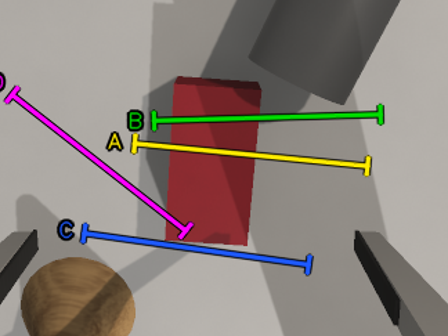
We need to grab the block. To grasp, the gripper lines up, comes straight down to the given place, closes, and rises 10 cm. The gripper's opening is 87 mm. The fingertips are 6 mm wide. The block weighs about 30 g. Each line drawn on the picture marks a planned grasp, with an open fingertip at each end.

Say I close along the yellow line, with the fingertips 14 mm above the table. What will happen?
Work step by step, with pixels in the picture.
Open fingertips: (134, 143) and (367, 166)
Way in: clear.
The fingers overlap it by 3 mm from their tips.
Width at the pads: 31 mm
Once gripped, the pads press on it head-on.
Weight: about 30 g
Center of mass: (212, 160), 5 mm horizontally from the middle of where it's gripped
The pads can hold that.
Answer: It's held firmly, and lifts cleanly.
